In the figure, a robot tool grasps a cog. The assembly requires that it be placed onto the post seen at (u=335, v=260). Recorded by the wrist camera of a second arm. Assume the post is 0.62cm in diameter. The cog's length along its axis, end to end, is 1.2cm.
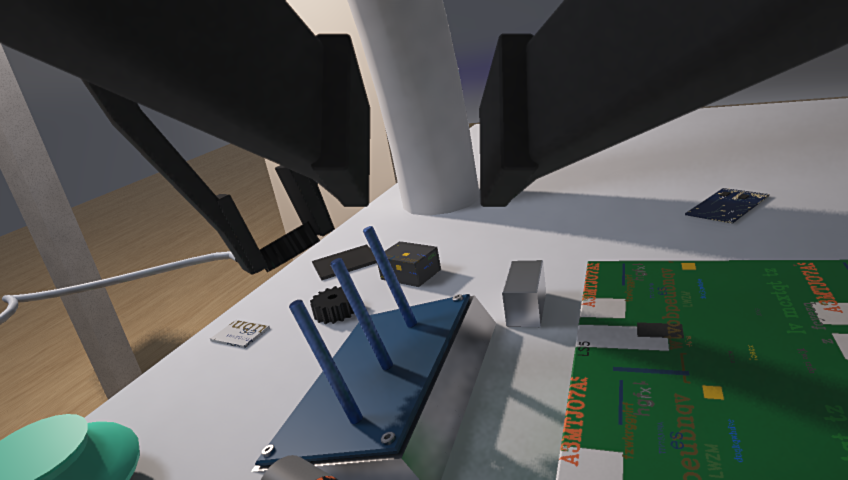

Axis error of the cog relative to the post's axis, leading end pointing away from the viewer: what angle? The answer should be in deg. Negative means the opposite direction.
-11
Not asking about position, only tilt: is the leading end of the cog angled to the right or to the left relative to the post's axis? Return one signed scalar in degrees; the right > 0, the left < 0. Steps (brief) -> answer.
Leading end at (294, 256)
10 mm back along its center line: (283, 239)
If it were straight, that would be at (285, 239)
The difference has a component of 1.7 px to the left
At about 2.03 px/mm, that's 1.7 / 2.03 = 0.8 mm
Its rear end leans asin(0.8 / 10) = 5° that way, so its leading end points to the right
Final answer: +5
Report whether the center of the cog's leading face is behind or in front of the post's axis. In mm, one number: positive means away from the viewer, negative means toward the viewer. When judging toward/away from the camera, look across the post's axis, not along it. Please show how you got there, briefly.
Leading end at (294, 256), post at (335, 260)
Gap along the axis ≈ 5.8 mm
Pushed straight on, it lands at (299, 266)
Its miss has a component of 11.2 px away from the viewer
Scale that way ≈ 0.51 px/mm
Offset = 11.2 / 0.51 = 22.0 mm
Final answer: +22.0
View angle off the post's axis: 75°
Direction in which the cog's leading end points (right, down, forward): [0.50, 0.86, 0.11]
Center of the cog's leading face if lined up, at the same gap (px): (330, 250)
